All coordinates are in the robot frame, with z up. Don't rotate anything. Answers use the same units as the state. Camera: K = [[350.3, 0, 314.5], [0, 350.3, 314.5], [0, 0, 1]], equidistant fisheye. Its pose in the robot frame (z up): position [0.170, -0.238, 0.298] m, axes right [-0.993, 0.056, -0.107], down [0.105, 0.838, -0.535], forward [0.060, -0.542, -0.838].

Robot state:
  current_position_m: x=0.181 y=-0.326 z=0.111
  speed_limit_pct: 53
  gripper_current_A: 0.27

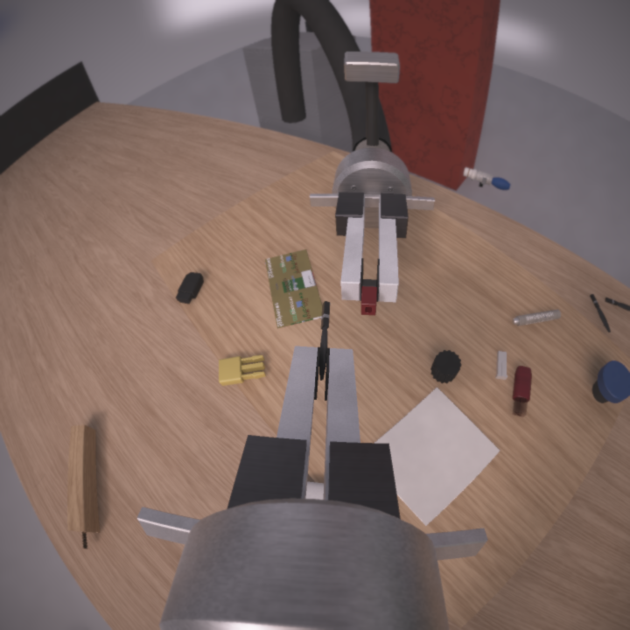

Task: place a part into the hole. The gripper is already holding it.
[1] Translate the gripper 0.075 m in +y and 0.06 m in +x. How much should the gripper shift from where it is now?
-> x=0.060 y=0.075 z=0.000

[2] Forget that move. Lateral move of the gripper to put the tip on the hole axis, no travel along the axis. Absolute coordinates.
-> x=0.155 y=-0.320 z=0.099
